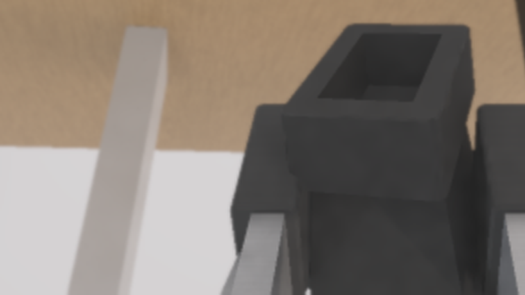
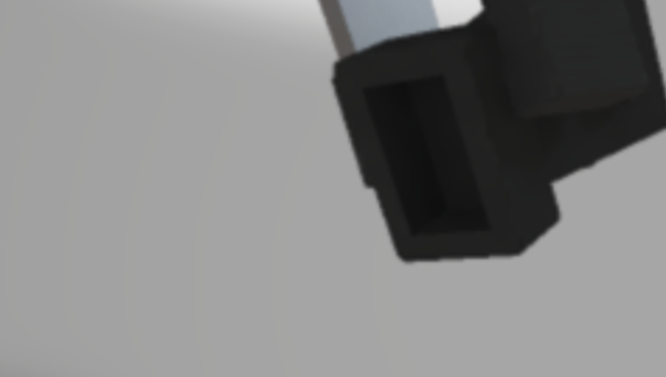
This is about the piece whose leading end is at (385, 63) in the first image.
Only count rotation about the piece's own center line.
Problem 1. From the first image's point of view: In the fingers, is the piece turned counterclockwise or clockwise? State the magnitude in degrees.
clockwise, 15 degrees
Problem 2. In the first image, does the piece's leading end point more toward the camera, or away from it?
toward
